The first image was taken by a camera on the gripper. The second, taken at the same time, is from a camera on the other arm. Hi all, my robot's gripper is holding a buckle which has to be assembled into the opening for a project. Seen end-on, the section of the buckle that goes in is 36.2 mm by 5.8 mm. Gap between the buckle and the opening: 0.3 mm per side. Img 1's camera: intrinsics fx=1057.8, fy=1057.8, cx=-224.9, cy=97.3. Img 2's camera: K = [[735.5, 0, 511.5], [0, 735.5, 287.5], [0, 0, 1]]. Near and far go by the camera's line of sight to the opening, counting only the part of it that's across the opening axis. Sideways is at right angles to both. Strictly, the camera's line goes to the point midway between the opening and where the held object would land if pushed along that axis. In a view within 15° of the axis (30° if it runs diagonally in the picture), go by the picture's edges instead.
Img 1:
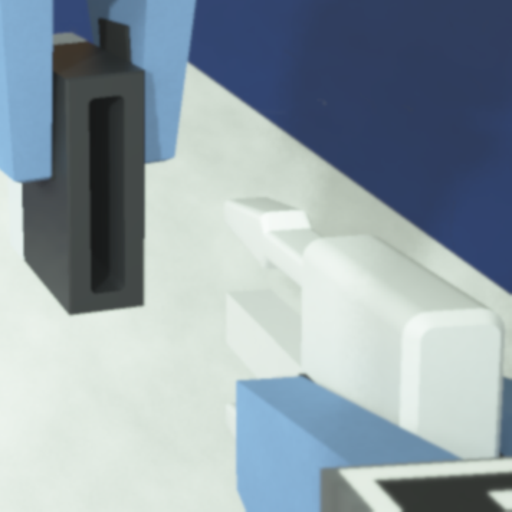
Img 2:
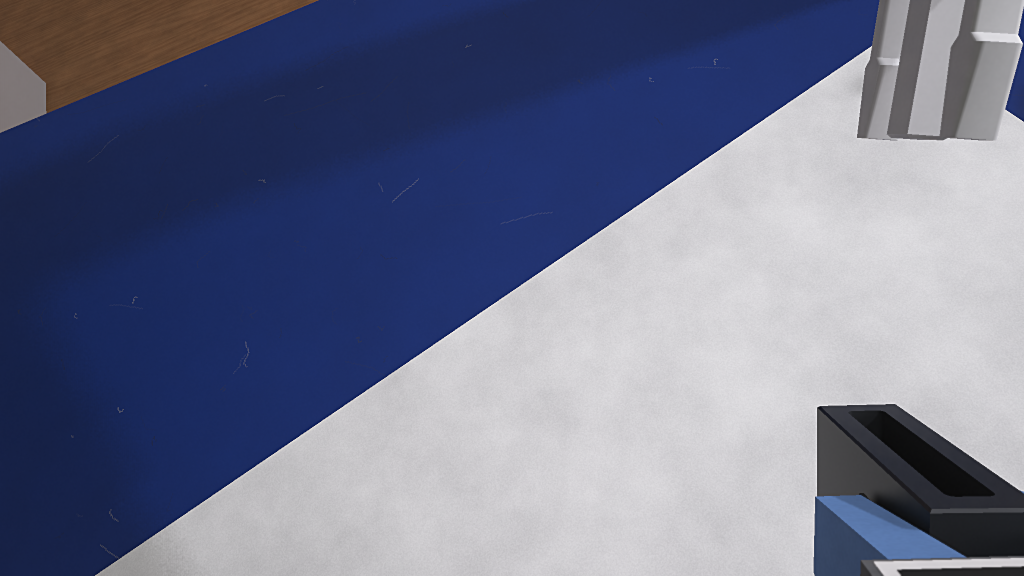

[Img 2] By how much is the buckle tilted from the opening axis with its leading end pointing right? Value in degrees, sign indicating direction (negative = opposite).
-8

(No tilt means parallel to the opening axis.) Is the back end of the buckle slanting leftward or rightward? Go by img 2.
It slants rightward.
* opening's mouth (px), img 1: (107, 197)
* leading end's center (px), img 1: (247, 314)
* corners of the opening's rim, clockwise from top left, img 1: (88, 98), (124, 94), (124, 290), (90, 294)
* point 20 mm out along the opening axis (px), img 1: (157, 239)
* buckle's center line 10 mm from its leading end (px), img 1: (278, 346)
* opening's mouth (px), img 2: (910, 446)
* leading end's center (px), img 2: (916, 139)
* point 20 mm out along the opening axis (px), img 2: (912, 320)
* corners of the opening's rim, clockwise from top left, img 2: (846, 411), (883, 410), (998, 496), (947, 496)
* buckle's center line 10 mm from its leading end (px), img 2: (929, 68)
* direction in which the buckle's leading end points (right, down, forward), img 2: [-0.07, 0.98, 0.20]
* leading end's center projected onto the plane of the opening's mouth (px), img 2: (910, 446)
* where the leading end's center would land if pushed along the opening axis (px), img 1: (106, 197)

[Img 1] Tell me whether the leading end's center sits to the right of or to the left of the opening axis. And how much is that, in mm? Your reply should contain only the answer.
0.0 mm
